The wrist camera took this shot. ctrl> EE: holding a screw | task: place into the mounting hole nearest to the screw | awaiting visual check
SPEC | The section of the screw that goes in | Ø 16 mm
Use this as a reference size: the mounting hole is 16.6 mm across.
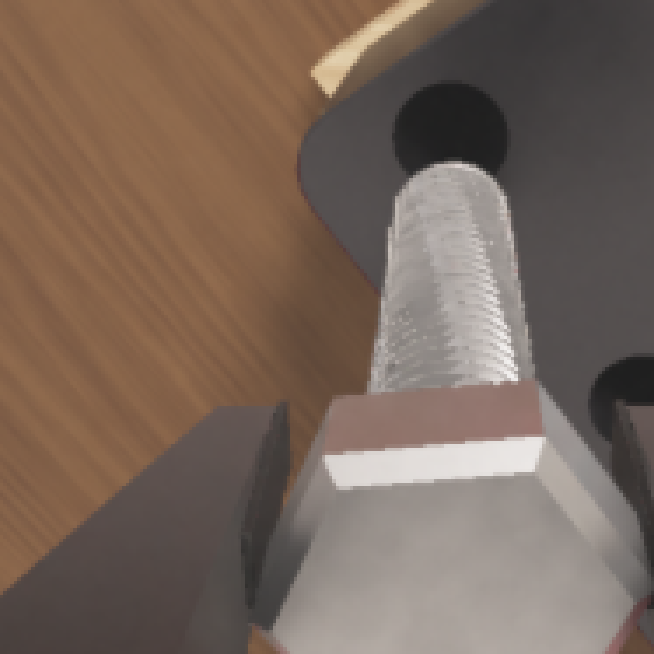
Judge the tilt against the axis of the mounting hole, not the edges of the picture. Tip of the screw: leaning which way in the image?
Left

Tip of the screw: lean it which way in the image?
Right

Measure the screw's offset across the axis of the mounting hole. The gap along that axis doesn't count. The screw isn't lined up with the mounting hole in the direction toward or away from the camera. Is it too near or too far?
Too far

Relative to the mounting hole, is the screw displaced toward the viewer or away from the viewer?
Away from the viewer

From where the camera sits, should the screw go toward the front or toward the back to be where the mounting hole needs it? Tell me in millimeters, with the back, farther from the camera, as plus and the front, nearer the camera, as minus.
-8 mm

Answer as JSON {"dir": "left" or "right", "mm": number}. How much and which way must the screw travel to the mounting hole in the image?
{"dir": "left", "mm": 2}

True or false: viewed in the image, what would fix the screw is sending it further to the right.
False

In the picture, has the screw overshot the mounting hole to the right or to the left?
It has overshot to the right.
